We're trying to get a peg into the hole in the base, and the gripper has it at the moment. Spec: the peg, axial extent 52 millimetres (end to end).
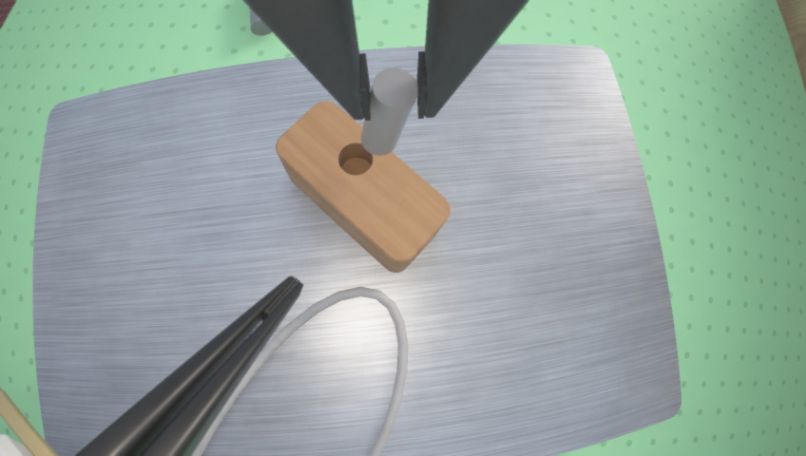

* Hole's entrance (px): (355,158)
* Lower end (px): (379,138)
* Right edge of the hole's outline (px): (373,158)
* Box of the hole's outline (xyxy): [338, 143, 372, 175]
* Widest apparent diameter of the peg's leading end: 37 px
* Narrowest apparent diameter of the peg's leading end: 33 px
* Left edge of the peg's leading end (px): (360,137)
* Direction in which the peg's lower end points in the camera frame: [-0.17, 0.22, 0.96]
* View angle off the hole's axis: 22 deg
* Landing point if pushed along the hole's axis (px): (378,154)
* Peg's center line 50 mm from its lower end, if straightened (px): (382,88)

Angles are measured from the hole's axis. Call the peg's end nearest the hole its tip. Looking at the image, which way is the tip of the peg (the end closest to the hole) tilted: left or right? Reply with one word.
left

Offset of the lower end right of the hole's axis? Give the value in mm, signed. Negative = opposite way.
12.5

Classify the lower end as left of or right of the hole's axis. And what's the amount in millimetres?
Right, 12.5 mm

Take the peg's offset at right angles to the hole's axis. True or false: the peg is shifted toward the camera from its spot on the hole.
False
